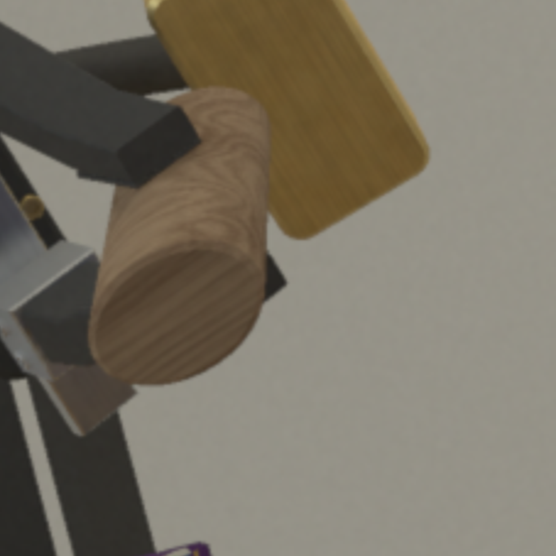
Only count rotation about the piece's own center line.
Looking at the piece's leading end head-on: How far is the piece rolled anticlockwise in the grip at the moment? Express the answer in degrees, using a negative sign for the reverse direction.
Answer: +7
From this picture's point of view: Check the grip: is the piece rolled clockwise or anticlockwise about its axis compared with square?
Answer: anticlockwise
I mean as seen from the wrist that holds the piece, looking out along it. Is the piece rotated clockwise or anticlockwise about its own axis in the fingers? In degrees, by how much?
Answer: 7° clockwise
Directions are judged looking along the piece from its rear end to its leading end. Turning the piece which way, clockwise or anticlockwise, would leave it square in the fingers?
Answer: anticlockwise
